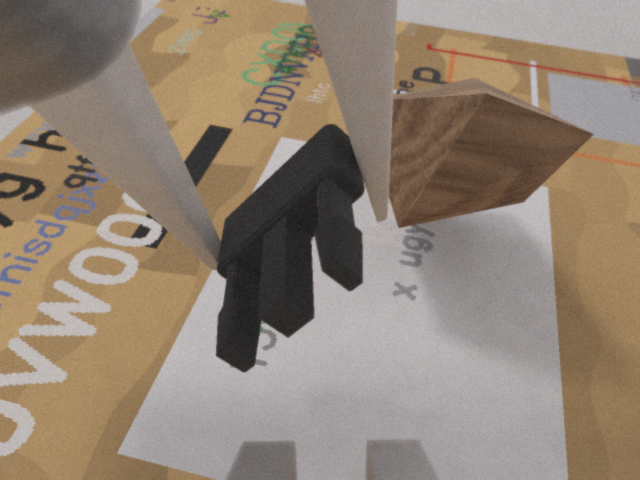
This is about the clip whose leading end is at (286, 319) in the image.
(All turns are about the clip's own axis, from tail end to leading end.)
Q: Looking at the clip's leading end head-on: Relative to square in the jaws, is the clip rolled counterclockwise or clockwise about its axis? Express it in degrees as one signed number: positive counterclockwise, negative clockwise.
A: 27

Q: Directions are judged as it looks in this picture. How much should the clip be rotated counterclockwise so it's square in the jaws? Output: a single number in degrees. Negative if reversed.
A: -27
